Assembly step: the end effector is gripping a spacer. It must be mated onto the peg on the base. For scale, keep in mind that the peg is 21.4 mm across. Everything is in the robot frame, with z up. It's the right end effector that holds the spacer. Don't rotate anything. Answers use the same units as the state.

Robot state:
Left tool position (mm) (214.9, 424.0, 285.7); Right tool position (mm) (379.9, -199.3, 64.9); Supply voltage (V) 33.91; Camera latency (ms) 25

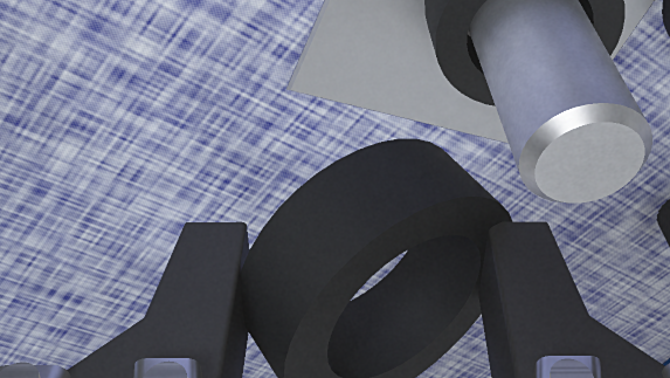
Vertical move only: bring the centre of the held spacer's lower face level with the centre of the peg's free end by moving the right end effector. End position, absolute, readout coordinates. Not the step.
(379.9, -199.3, 53.4)
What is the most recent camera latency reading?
25 ms
